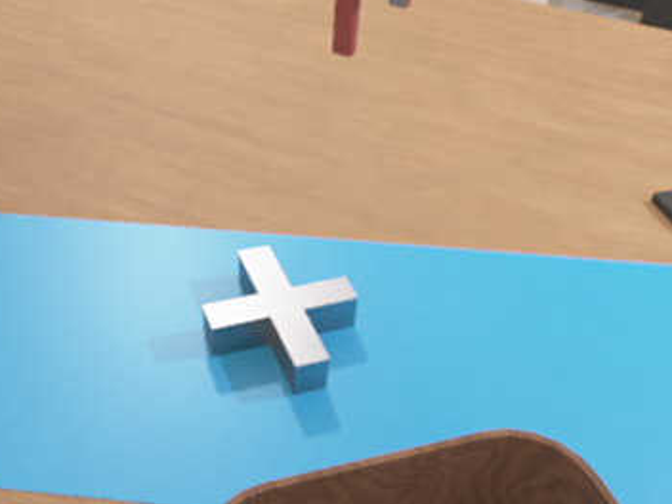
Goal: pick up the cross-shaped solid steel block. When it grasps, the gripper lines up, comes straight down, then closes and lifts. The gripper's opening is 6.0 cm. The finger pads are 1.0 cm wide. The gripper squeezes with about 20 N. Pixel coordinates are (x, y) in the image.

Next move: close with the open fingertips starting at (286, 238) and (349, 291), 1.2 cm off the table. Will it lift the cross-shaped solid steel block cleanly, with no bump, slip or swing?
No
